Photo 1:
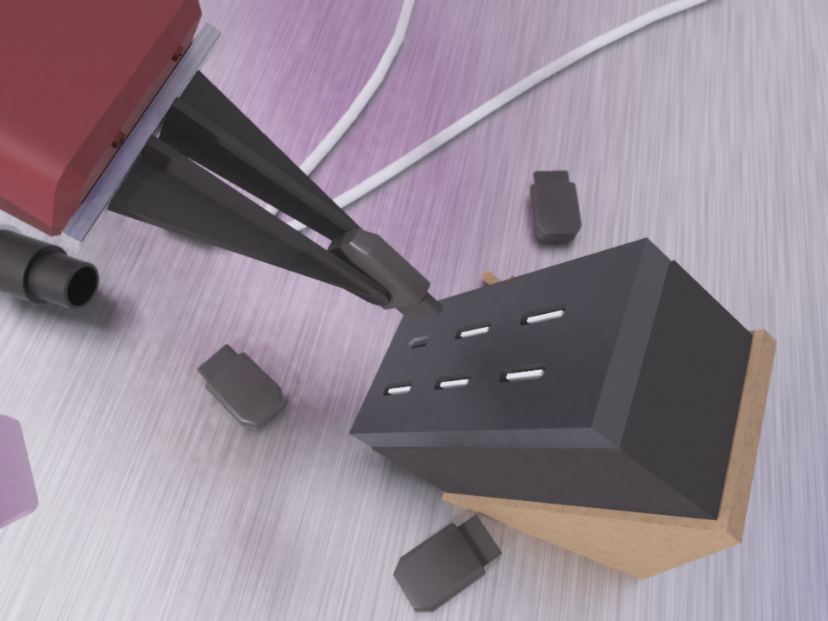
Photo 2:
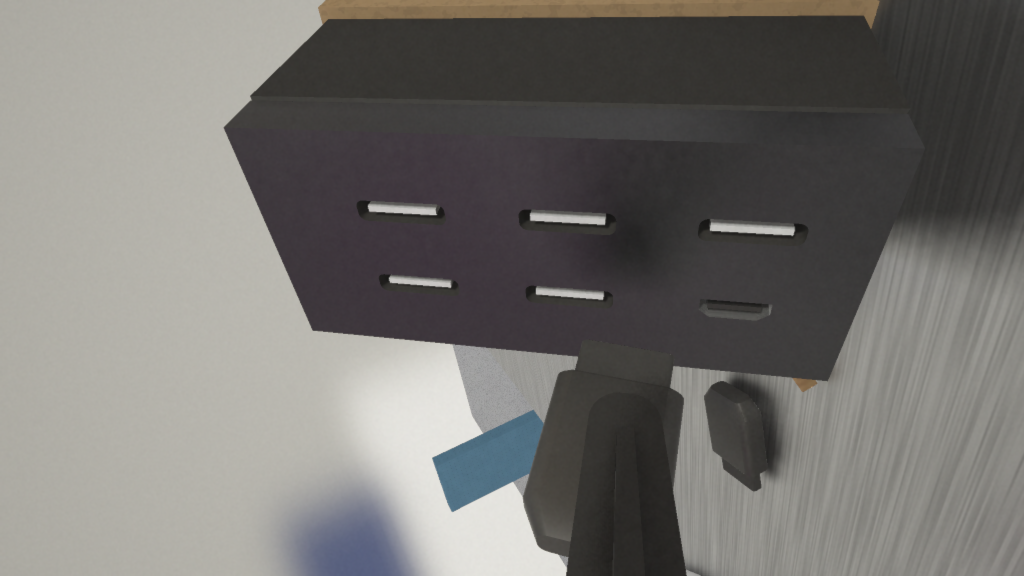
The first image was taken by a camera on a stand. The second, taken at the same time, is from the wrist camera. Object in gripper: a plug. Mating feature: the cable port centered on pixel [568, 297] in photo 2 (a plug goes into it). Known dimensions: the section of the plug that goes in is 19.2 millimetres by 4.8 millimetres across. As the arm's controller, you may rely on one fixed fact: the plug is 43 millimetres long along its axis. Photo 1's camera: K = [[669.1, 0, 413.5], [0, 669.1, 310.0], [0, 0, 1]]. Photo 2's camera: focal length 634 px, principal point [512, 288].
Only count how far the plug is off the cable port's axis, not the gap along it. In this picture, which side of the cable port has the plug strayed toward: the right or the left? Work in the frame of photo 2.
It has strayed toward the right.
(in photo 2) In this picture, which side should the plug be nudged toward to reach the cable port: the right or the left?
It should be nudged toward the left.
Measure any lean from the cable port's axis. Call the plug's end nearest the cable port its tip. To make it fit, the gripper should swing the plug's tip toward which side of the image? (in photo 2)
Left
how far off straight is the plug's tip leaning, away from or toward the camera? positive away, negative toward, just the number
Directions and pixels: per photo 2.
-3°
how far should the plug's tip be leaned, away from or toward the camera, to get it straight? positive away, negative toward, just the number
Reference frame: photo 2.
+3°
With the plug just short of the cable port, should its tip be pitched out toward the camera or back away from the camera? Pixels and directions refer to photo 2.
Back away from the camera
